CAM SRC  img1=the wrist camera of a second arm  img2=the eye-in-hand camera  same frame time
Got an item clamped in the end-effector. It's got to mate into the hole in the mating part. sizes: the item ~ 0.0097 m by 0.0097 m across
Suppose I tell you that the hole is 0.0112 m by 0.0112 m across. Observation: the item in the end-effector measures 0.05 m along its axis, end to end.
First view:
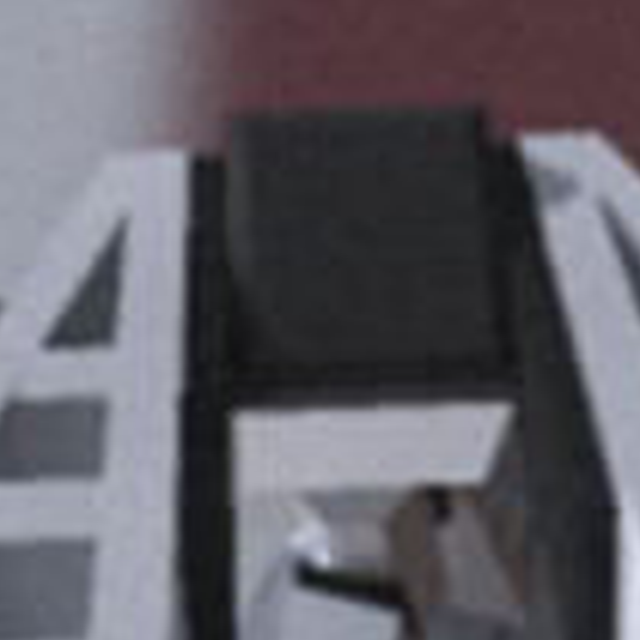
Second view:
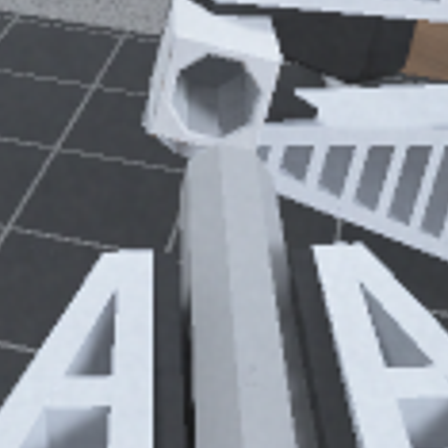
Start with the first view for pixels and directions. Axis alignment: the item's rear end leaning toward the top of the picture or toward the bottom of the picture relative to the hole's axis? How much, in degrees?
Down, 2 degrees
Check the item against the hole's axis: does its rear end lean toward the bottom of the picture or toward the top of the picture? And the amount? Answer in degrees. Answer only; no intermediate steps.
Down, 2 degrees
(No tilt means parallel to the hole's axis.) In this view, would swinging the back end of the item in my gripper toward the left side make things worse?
No
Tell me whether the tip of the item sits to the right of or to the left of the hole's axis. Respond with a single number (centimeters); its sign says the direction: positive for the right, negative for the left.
0.0
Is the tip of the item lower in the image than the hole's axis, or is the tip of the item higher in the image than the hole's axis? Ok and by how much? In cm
Lower, 0.1 cm
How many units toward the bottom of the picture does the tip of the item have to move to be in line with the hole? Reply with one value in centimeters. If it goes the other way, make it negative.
-0.1
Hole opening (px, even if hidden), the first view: [354, 363]
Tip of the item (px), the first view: [350, 457]
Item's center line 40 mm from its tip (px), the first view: [390, 557]
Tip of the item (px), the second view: [226, 184]
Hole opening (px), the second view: [214, 97]
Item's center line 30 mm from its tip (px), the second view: [243, 372]
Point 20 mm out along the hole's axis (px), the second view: [220, 157]
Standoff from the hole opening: 2.7 cm
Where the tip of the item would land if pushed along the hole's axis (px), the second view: [217, 100]
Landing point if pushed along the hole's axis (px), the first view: [358, 371]
